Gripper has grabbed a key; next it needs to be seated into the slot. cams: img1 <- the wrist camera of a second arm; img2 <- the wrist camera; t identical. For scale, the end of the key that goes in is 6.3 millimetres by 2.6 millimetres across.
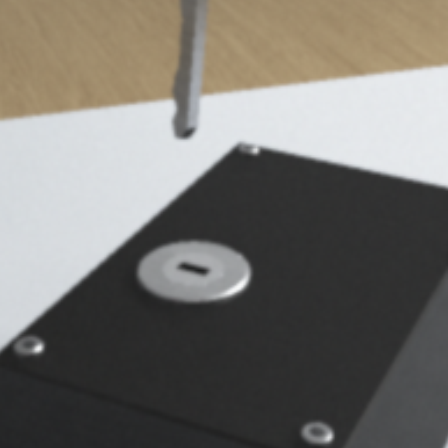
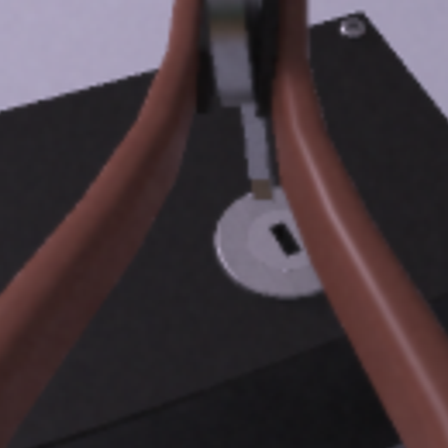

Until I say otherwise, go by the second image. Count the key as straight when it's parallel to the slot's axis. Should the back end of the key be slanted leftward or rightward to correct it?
It should be slanted rightward.
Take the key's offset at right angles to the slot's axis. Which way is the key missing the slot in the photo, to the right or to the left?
It's missing it to the left.
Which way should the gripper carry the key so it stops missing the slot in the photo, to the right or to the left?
It should carry it to the right.
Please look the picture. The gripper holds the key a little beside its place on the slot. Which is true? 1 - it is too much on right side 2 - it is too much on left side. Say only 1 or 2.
2
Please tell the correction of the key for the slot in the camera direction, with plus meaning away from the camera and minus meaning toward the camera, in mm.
+10.8 mm
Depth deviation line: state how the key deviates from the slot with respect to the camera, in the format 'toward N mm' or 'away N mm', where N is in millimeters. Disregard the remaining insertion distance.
toward 10.8 mm
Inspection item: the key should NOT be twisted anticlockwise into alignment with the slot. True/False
False
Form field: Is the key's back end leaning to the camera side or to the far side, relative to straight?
The back end leans 4° to the camera side.
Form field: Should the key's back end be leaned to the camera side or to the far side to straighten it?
The back end should be leaned 4° to the far side.
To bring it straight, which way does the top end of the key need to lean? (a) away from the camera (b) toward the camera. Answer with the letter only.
a
